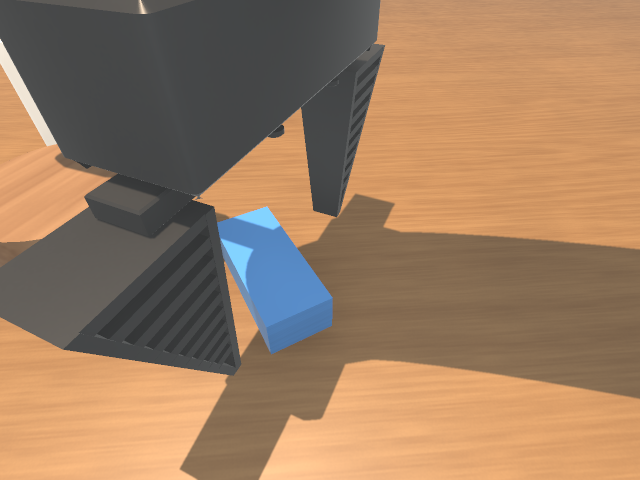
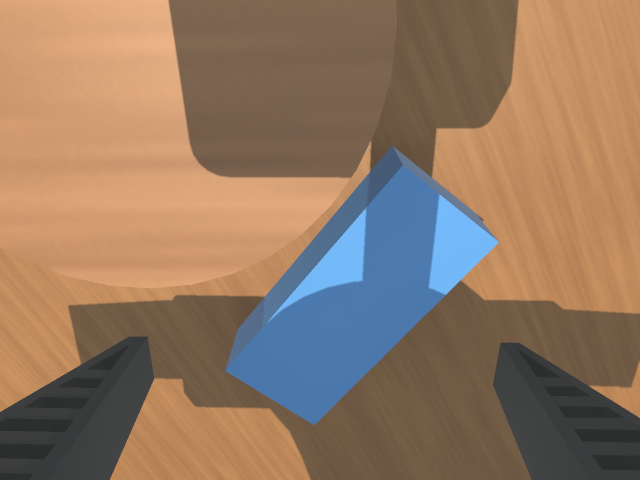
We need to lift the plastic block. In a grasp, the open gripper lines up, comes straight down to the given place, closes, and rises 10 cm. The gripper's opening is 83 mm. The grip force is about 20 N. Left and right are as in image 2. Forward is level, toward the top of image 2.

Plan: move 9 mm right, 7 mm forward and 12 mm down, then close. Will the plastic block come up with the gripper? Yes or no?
Yes

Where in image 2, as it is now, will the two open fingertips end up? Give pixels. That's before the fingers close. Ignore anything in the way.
[197, 308] and [521, 313]

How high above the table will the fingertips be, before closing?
10 mm

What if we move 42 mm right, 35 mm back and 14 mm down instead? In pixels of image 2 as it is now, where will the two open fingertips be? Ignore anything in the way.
[324, 429] and [608, 434]
